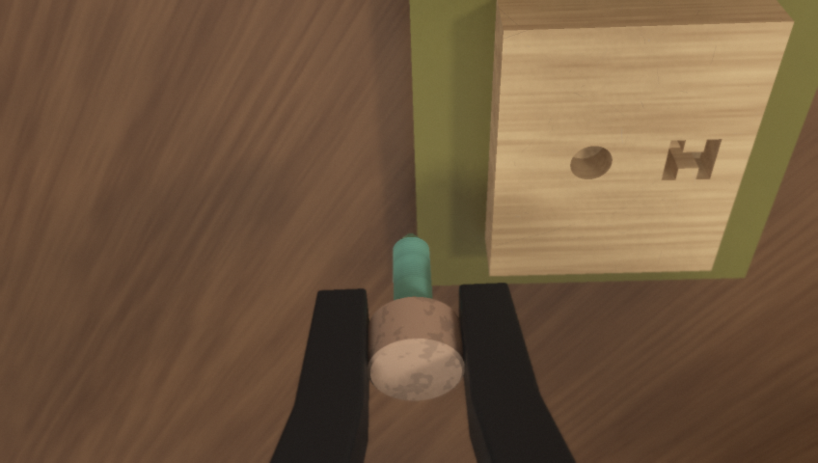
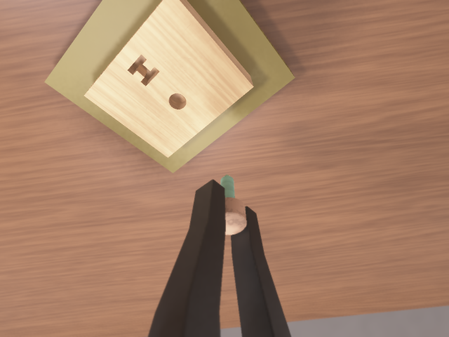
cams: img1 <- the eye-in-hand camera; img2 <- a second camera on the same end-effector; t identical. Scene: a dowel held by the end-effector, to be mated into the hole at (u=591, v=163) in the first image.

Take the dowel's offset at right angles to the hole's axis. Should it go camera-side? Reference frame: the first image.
No.

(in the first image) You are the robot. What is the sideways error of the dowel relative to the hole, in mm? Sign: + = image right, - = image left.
-39.1 mm
